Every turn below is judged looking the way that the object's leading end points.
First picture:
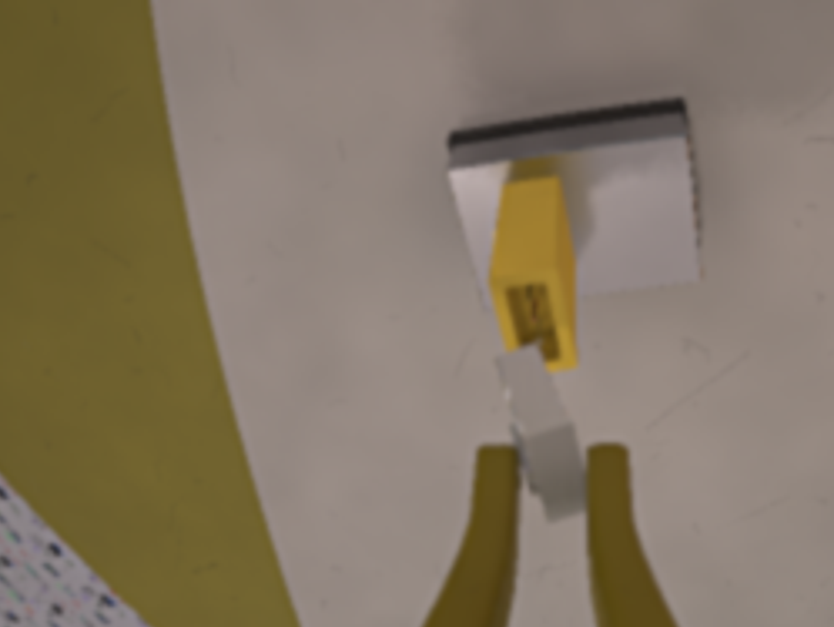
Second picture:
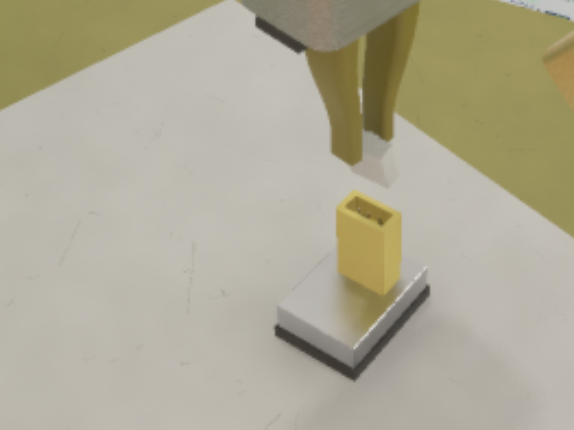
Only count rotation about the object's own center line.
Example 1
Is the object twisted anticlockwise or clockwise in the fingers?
anticlockwise
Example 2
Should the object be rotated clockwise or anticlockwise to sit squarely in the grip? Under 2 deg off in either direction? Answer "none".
clockwise
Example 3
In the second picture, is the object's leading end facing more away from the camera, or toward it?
away
